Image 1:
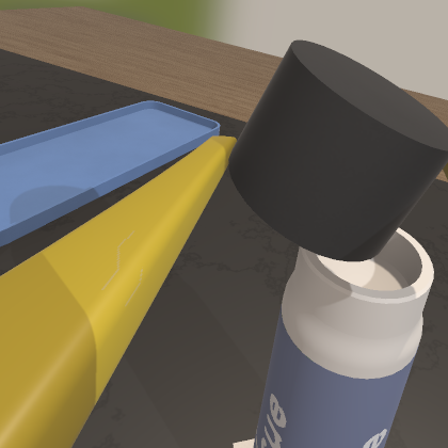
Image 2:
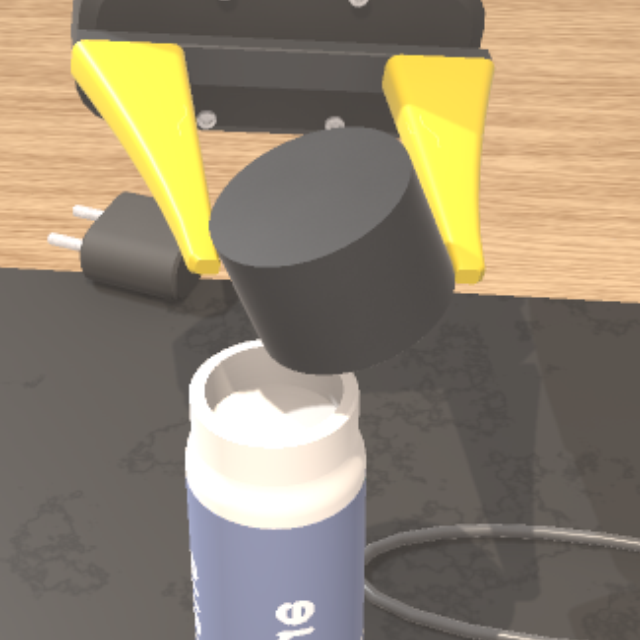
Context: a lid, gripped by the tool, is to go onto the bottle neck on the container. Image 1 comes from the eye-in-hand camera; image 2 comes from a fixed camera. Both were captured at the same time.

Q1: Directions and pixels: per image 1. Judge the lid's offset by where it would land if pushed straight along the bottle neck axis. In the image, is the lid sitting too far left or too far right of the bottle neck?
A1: Left
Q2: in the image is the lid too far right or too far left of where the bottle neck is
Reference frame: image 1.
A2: too far left
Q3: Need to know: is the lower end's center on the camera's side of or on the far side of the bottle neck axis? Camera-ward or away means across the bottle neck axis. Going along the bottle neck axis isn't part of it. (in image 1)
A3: Camera's side
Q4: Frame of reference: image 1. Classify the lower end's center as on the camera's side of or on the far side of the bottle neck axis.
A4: Camera's side
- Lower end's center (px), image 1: x=309, y=193
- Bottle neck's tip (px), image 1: x=367, y=250
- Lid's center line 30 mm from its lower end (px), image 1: x=371, y=97
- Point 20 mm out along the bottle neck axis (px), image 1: x=383, y=188
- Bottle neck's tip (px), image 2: x=273, y=388
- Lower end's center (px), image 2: x=356, y=303
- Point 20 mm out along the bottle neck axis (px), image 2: x=271, y=318
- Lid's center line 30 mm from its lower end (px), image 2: x=310, y=201
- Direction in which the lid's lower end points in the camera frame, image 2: [0.41, 0.71, 0.57]
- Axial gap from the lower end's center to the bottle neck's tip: 1.75 cm
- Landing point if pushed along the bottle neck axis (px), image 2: x=355, y=364
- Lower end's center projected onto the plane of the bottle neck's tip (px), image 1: x=297, y=250
